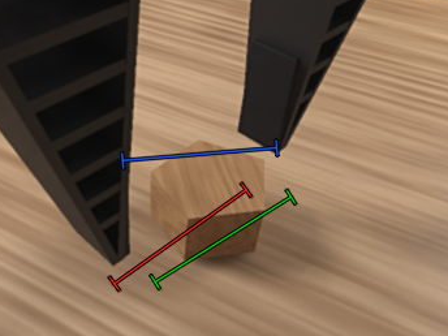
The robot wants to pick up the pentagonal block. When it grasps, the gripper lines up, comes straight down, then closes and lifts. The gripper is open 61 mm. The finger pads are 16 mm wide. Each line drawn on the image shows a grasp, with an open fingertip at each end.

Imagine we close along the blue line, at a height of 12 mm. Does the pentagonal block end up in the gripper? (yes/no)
no
